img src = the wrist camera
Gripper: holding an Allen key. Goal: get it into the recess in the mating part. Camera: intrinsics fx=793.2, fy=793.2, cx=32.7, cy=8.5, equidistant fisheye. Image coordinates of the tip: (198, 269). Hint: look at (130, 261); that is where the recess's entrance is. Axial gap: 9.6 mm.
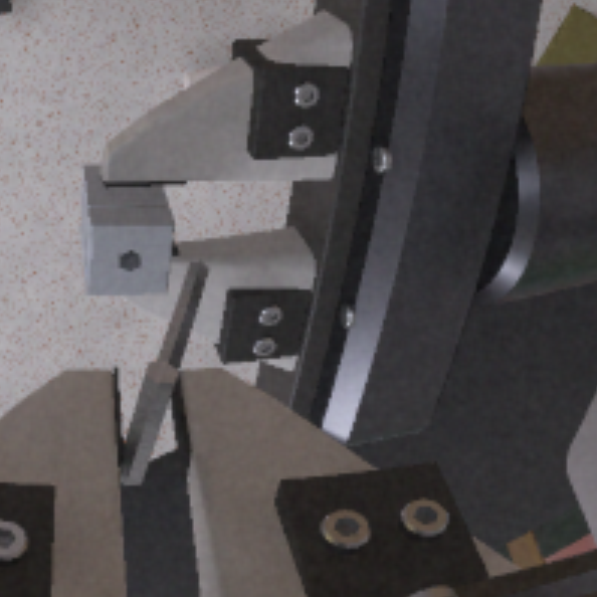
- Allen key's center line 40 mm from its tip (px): (141, 442)
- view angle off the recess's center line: 34°
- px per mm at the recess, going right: 5.9
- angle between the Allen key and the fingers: 17°
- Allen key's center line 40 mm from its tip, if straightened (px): (255, 447)
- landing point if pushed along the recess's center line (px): (188, 239)

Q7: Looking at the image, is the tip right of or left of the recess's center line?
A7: right

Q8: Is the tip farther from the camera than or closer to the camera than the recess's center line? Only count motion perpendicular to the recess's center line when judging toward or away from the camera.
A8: closer

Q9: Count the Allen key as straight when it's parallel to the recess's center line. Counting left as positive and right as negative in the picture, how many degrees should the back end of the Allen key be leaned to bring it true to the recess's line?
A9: -19°

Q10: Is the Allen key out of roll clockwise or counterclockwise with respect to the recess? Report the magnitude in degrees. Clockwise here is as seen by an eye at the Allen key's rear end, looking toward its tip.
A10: Can't tell exactly from this view: somewhere between 20° clockwise and 19° counterclockwise. A closer look or another angle would help.
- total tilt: 20°
